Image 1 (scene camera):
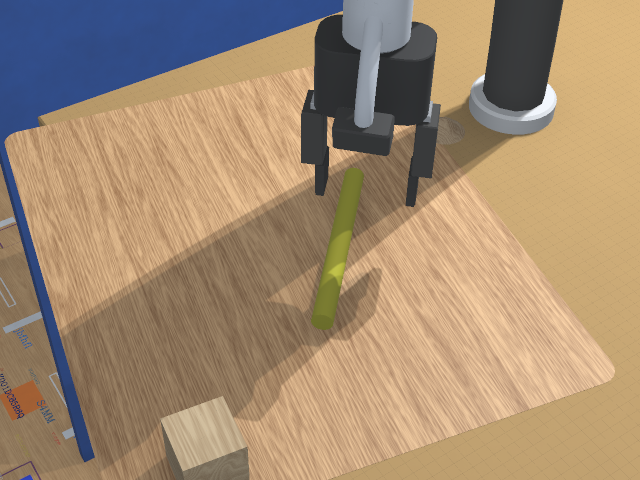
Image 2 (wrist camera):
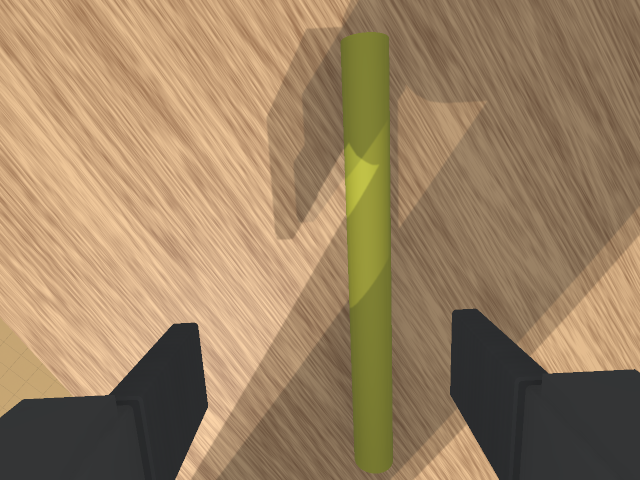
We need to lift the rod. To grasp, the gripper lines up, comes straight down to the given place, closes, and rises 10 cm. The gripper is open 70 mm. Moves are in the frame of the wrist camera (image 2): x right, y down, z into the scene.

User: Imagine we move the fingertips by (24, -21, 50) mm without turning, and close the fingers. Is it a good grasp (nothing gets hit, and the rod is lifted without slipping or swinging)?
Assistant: No
